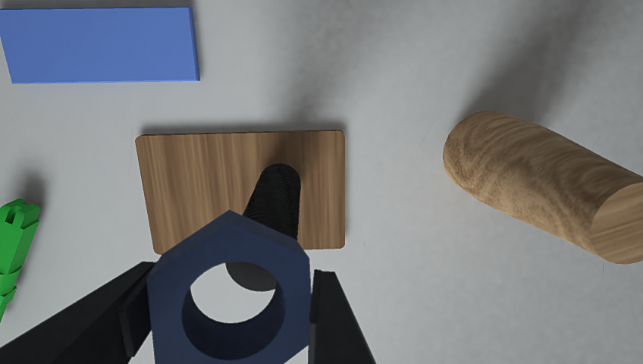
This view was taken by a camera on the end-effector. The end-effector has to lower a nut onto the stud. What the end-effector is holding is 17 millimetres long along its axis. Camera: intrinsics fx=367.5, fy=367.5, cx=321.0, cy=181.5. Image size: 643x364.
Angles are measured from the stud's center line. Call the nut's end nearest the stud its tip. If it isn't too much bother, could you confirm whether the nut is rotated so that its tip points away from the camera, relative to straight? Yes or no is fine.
Yes
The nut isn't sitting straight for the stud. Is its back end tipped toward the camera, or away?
Toward
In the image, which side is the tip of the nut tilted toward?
Left
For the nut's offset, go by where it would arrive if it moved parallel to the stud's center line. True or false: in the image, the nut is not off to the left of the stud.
False
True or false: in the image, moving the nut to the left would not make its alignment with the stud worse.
False
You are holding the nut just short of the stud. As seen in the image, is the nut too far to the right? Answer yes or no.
No
